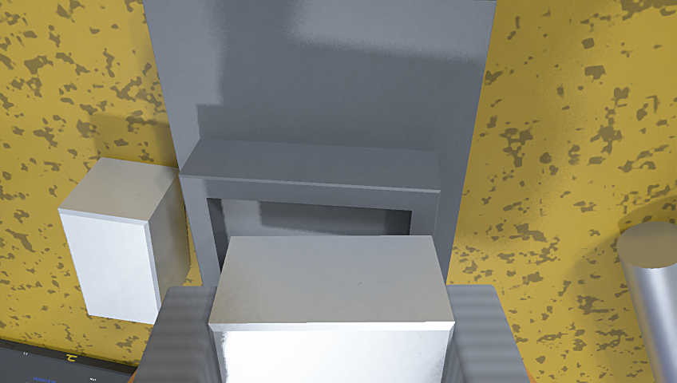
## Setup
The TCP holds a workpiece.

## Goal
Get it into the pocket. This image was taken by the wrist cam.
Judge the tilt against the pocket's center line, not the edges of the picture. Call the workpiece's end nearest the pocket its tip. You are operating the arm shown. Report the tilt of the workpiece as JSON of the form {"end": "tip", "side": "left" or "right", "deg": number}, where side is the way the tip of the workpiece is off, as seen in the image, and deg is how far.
{"end": "tip", "side": "left", "deg": 6}
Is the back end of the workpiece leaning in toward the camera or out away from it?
toward
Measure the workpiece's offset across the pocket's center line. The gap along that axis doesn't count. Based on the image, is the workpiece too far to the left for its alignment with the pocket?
No
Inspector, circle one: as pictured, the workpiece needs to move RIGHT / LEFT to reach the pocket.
Left
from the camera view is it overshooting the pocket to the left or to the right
to the right
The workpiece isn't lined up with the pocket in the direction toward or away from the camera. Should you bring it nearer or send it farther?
Farther
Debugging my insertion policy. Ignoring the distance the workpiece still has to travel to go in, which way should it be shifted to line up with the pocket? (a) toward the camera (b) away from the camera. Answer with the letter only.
b
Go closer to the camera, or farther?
Farther.
